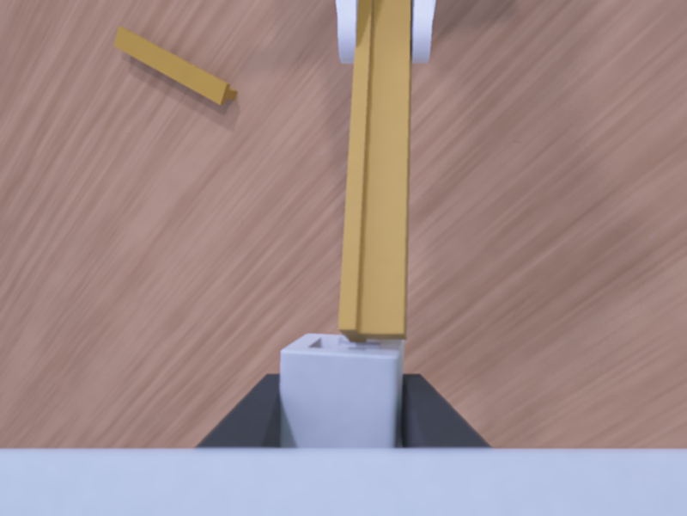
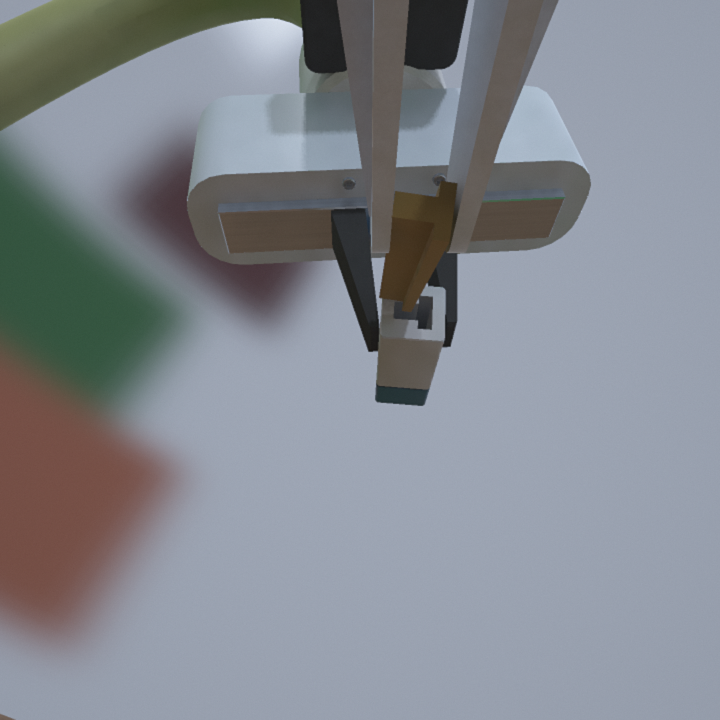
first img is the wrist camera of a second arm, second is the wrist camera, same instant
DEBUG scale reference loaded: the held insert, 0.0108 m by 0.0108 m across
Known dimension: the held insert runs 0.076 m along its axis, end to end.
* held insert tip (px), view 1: (374, 336)
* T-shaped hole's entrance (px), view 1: (346, 343)
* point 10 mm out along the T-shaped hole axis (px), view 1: (348, 290)
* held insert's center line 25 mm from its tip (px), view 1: (379, 207)
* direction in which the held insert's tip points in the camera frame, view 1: [-0.06, 0.94, -0.34]
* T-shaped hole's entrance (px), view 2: (413, 311)
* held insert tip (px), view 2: (396, 293)
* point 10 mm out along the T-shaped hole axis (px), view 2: (416, 294)
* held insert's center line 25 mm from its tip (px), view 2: (402, 274)
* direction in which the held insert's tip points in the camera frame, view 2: [0.01, 0.07, 1.00]
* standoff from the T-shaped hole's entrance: 2.4 mm
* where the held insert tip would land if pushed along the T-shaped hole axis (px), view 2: (396, 297)
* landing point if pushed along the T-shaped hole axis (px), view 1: (374, 349)
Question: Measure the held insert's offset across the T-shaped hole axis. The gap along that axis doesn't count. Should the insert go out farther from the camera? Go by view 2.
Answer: No
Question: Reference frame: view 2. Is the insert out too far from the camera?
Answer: Yes
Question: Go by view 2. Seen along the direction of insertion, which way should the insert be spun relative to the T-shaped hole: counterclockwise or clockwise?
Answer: It should be spun counterclockwise.
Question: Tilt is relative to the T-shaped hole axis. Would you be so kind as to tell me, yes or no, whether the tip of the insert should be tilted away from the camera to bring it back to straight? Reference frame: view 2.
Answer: No
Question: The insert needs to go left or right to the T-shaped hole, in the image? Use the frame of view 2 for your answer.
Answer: Right
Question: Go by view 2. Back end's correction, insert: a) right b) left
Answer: b
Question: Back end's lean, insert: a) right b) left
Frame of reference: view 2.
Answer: a
